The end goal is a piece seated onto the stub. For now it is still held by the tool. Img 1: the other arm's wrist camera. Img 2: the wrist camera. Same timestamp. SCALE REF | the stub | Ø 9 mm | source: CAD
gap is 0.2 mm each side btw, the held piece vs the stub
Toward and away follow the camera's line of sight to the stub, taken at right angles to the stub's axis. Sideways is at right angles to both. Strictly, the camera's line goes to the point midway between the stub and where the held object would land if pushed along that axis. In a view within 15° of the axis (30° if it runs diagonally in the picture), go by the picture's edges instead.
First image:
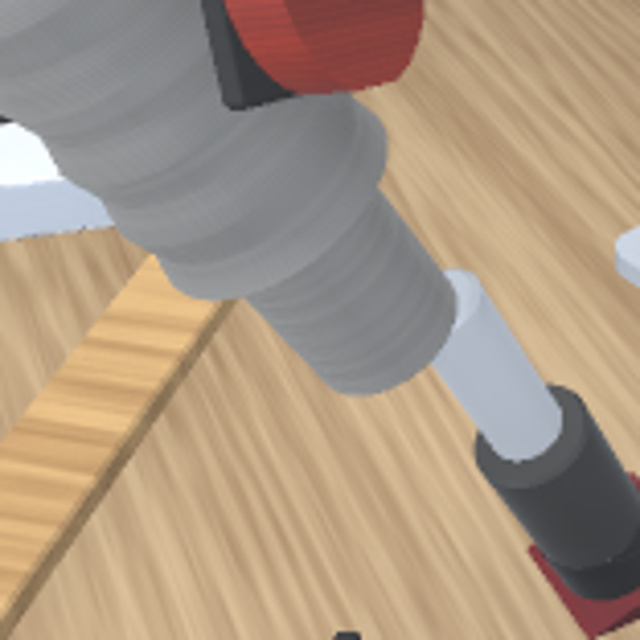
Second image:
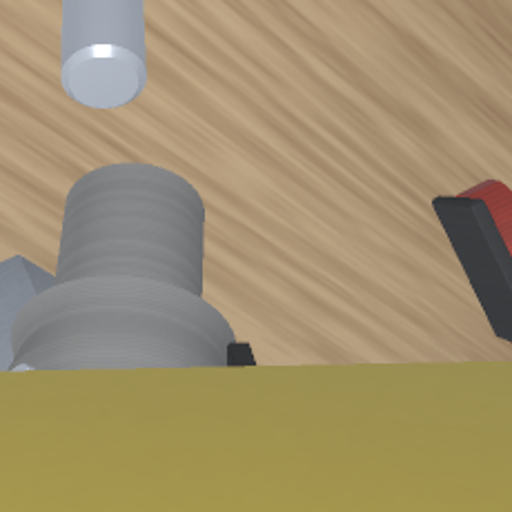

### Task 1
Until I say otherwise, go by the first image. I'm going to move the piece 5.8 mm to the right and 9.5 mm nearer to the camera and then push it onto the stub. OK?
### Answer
Not yet. That move goes the wrong way. Swing the piece's back end 3 degrees to the right and 4 degrees nearer to the camera, pivoting on its leading end. Move the piece 5.8 mm to the right and 9.5 mm further from the camera. Then slide it straight on.
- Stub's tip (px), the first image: (437, 297)
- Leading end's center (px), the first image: (389, 333)
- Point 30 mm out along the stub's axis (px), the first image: (283, 71)
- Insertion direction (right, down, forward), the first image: [0.32, 0.53, 0.79]
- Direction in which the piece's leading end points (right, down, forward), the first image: [0.39, 0.54, 0.75]
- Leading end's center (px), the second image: (134, 209)
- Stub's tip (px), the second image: (103, 83)
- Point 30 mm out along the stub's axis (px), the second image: (106, 314)
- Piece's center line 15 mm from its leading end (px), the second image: (125, 322)
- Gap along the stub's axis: 8.1 mm
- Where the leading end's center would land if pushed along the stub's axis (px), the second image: (132, 154)
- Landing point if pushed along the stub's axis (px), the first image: (427, 384)

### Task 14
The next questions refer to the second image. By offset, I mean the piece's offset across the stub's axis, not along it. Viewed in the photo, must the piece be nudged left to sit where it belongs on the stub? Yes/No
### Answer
Yes
